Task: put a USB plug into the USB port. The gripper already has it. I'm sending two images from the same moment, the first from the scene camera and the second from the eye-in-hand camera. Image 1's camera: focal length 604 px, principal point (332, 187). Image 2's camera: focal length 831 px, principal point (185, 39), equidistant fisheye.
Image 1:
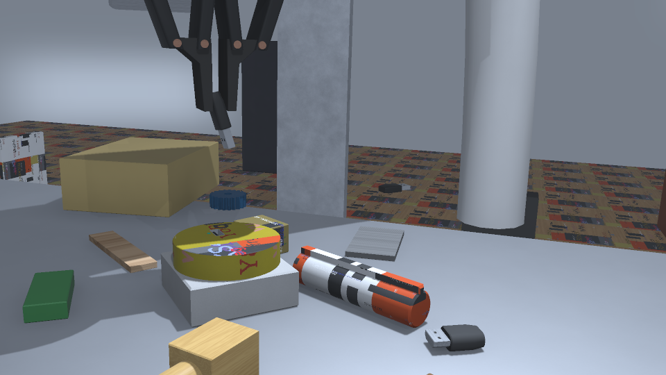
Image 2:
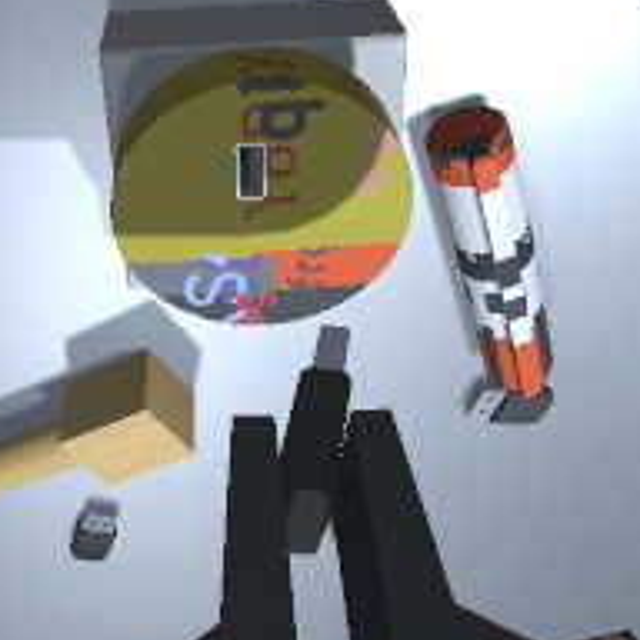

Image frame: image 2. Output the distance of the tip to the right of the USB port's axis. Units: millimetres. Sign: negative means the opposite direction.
8.8

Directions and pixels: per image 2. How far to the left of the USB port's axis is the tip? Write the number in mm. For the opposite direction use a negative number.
-8.8

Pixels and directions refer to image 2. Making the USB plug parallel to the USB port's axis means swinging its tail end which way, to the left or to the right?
right

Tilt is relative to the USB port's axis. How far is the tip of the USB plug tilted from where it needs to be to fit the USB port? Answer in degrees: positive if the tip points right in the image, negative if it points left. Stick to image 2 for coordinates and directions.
+13.2°

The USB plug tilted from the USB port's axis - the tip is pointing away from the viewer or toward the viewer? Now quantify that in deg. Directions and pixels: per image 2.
10.9° away

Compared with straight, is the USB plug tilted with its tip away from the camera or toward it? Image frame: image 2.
It's tilted with its tip away from the camera.
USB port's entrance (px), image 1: (217, 232)
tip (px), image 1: (229, 147)
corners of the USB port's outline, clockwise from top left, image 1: (210, 230), (217, 229), (224, 234), (216, 235)
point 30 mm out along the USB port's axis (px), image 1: (216, 185)
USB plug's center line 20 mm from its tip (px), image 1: (219, 115)
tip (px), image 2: (331, 356)
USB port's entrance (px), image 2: (251, 171)
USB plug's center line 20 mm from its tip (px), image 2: (314, 445)
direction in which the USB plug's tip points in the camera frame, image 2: [0.26, -0.27, 0.93]
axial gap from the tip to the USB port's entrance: 52.7 mm
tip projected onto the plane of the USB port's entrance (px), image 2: (294, 168)
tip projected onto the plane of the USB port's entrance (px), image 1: (230, 230)
